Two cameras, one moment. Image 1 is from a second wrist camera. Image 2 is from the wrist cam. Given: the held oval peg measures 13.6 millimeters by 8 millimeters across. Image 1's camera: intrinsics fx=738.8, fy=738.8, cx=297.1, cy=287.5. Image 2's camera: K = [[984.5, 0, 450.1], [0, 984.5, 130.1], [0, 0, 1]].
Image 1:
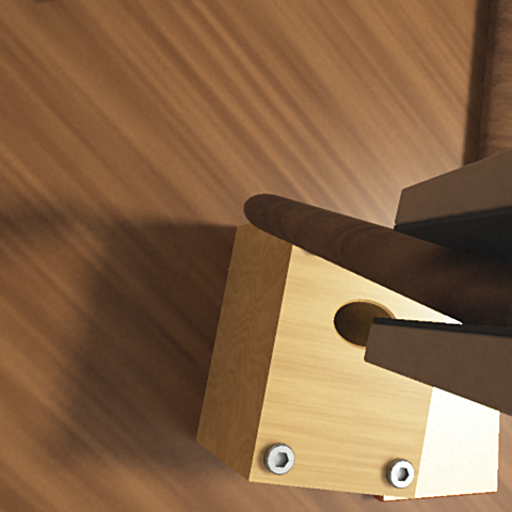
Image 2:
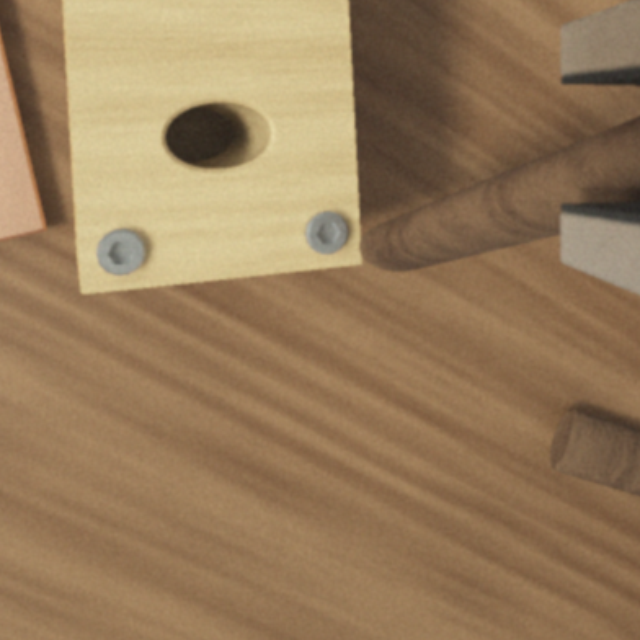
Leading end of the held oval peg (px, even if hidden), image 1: x=272, y=214
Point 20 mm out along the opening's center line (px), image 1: x=412, y=329
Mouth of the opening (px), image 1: x=365, y=324
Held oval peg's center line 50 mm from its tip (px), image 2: x=539, y=201
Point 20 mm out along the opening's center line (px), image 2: x=243, y=136
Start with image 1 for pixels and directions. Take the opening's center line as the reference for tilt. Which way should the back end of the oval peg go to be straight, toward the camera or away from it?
Away from the camera, by 3°.
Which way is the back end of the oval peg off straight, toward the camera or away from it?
Toward the camera, by 3°.
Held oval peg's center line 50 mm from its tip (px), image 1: x=372, y=251
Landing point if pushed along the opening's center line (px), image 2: x=397, y=245
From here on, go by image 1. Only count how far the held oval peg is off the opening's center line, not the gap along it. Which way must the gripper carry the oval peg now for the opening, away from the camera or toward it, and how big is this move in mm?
Away from the camera, 21 mm.
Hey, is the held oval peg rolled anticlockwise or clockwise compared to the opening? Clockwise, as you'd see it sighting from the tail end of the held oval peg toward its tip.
Clockwise
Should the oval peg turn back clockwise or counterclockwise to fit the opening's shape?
counterclockwise
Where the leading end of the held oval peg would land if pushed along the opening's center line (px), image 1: x=271, y=214
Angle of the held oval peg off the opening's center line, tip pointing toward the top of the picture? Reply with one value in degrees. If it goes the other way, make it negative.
+11
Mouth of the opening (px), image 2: x=219, y=135
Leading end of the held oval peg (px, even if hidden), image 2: x=399, y=246
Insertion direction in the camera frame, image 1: [-0.38, 0.00, 0.93]
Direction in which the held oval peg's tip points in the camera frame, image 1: [-0.33, -0.20, 0.92]
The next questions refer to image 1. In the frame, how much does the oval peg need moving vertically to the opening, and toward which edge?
25 mm, toward the bottom edge
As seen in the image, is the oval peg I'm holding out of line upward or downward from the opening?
upward
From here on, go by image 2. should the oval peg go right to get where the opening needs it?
no
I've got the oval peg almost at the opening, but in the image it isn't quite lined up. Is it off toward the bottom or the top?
bottom
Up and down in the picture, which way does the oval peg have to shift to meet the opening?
Up
